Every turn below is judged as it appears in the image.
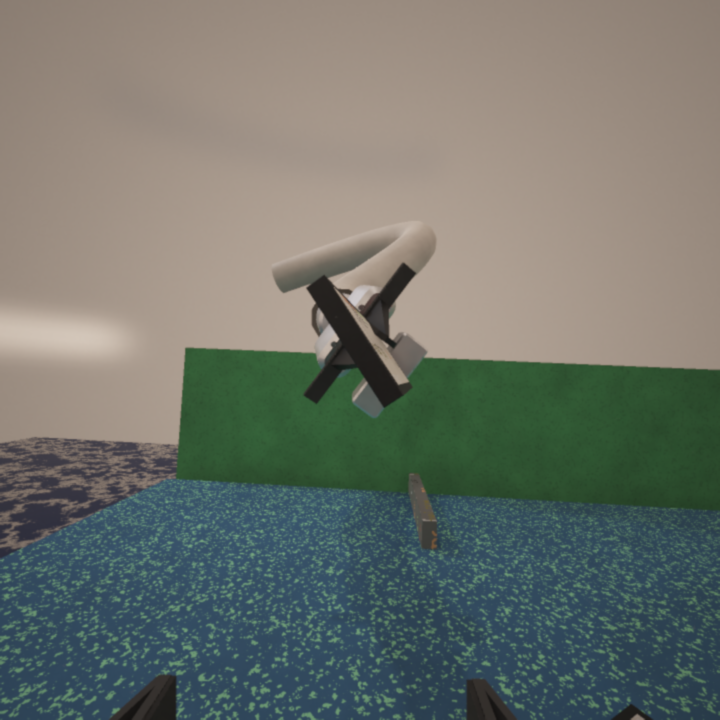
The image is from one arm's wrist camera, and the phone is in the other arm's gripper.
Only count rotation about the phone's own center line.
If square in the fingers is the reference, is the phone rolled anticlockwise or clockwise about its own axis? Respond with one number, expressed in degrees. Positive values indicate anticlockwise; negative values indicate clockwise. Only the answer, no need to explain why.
-19

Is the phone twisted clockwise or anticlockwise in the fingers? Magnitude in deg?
clockwise, 19°
